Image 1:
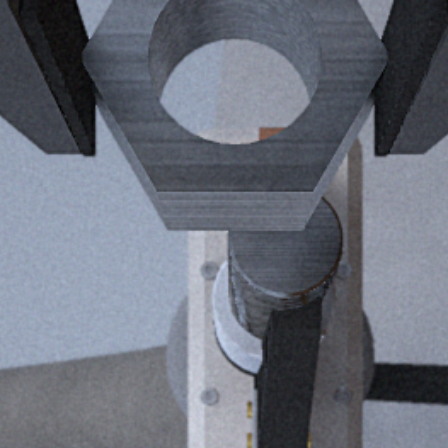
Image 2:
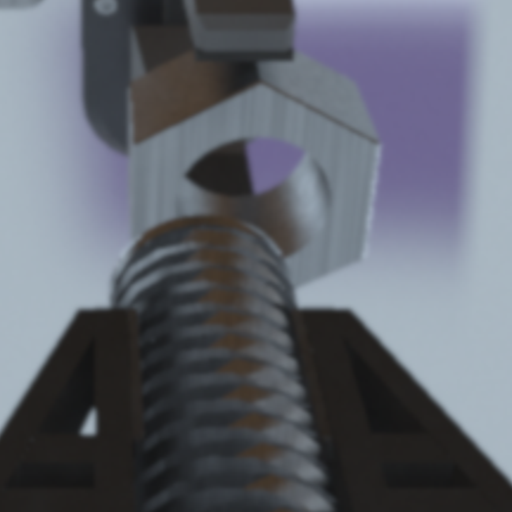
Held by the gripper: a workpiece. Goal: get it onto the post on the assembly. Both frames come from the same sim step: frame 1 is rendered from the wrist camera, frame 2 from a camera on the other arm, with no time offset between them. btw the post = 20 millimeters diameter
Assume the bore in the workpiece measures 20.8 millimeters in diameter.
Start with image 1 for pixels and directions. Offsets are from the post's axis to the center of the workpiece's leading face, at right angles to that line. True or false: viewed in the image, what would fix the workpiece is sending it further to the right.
True

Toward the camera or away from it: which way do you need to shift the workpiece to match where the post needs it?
Toward

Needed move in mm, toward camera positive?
9 mm

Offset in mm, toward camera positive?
-9 mm
